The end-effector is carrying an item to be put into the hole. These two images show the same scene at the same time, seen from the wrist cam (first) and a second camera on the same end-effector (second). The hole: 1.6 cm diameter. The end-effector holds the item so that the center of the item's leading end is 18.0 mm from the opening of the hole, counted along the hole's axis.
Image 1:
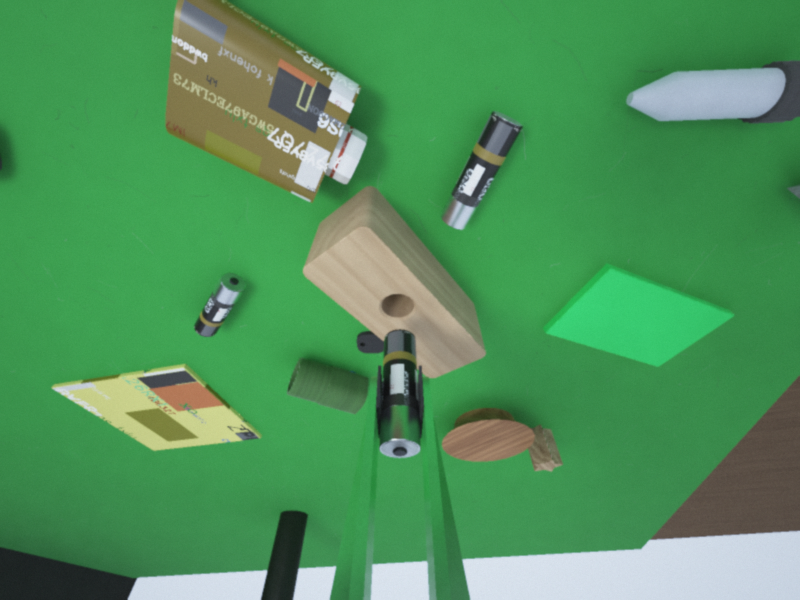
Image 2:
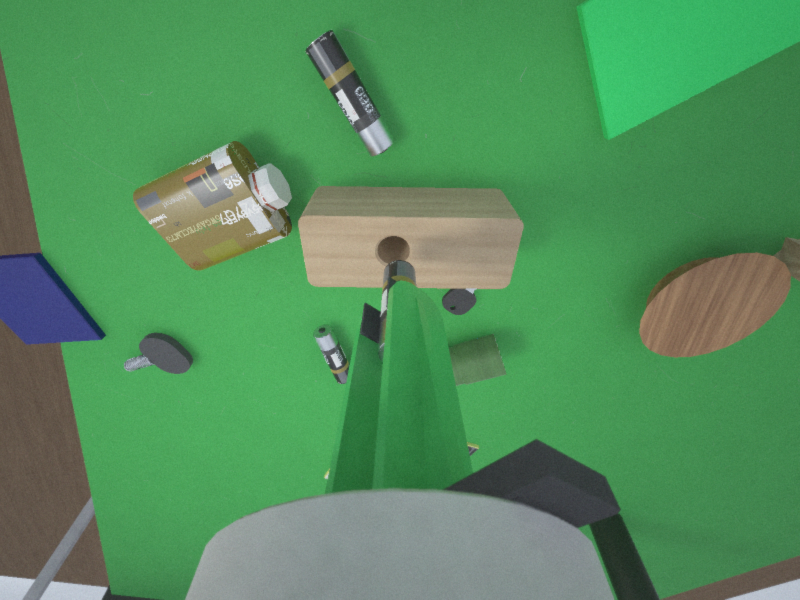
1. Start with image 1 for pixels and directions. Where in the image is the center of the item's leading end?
(399, 339)
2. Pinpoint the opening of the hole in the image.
(397, 307)
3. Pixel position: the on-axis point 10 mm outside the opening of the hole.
(397, 322)
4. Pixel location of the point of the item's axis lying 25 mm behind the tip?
(399, 386)
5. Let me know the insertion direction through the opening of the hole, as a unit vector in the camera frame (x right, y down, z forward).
[0.00, -0.67, 0.74]
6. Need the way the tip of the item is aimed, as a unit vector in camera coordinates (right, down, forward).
[0.00, -0.67, 0.74]
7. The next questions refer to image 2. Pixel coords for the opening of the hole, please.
(393, 251)
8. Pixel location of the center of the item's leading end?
(399, 273)
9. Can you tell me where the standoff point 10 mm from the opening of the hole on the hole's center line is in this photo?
(393, 262)
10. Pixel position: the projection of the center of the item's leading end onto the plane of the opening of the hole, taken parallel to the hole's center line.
(399, 253)
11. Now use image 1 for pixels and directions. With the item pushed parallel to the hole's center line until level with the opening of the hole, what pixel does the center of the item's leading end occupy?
(399, 311)
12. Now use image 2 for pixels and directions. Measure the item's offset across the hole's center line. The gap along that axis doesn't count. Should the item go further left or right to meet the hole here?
left
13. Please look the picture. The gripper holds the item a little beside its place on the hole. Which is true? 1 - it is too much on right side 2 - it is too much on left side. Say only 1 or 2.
1
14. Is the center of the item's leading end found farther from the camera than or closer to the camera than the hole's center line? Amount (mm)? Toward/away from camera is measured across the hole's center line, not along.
0.8 mm farther
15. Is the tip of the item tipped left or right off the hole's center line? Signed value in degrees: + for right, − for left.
0
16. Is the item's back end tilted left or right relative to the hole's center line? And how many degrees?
0°
